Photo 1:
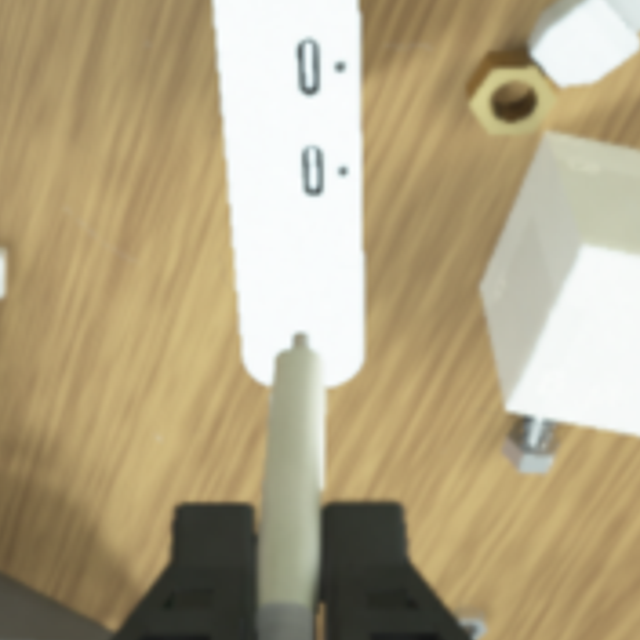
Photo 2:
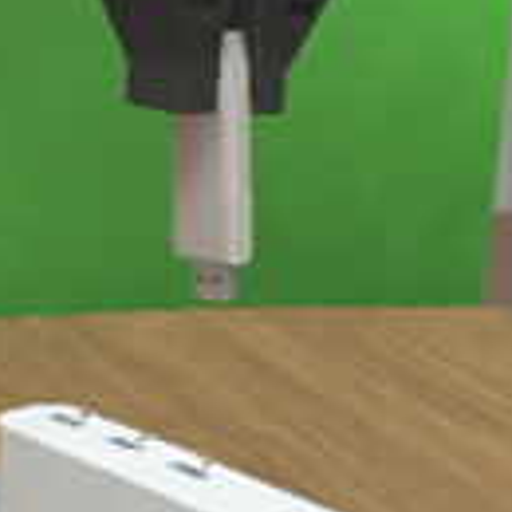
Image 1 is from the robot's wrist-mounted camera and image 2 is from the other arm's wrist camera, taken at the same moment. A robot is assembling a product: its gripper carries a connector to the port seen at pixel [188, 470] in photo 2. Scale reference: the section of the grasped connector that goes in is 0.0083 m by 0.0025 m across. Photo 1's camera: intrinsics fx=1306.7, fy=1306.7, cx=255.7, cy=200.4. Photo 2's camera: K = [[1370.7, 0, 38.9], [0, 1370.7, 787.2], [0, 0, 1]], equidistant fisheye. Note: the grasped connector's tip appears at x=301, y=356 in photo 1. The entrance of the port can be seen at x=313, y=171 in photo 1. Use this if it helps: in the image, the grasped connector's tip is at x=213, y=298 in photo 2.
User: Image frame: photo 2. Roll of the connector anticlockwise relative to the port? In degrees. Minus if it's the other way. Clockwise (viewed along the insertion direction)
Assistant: -2

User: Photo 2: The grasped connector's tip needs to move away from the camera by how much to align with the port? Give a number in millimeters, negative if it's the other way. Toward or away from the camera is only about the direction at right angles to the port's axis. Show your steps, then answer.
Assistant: Photo 2: tip at x=213, y=298, port at x=188, y=470
Photo 1: tip at x=301, y=356, port at x=313, y=171
Let g be the gap along the axis, d the offset away from photo 2's camera, and s the offset to the right in photo 2
s ≈ 2.2 mm
In photo 2 it looks 29.1 mm out along the axis: 0.94 g + 0.35 d = 29.1
In photo 1 it looks 22.7 mm out along the axis: 0.55 g - 0.57 d + 0.61 s = 22.7
Solving: g = 33.0 mm, d = -5.6 mm
Answer: 5.6

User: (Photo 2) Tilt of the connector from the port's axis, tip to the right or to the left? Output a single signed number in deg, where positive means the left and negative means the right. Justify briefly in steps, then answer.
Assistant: Tip at x=213, y=298
20 mm back along its center line: x=210, y=179
If it were straight, that would be at x=221, y=180
The difference has a component of 10.1 px to the left
At about 6.26 px/mm, that's 10.1 / 6.26 = 1.6 mm
Its back end leans asin(1.6 / 20) = 5° that way, so its tip points to the right
Answer: -5

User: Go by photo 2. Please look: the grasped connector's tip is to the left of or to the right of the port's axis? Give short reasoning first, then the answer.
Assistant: Tip at x=213, y=298, port at x=188, y=470
Gap along the axis ≈ 33.0 mm
Pushed straight in, it lands at x=200, y=482
Its miss has a component of 12.8 px to the right
Scale that way ≈ 5.71 px/mm
Offset = 12.8 / 5.71 = 2.2 mm
Answer: Right
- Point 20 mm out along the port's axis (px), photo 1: x=316, y=256
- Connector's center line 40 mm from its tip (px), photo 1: x=287, y=609
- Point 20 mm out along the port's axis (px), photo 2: x=196, y=362
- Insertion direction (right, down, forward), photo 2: [-0.02, 0.83, 0.56]
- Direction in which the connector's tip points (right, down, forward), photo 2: [0.06, 0.84, 0.54]
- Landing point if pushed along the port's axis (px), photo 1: x=297, y=203
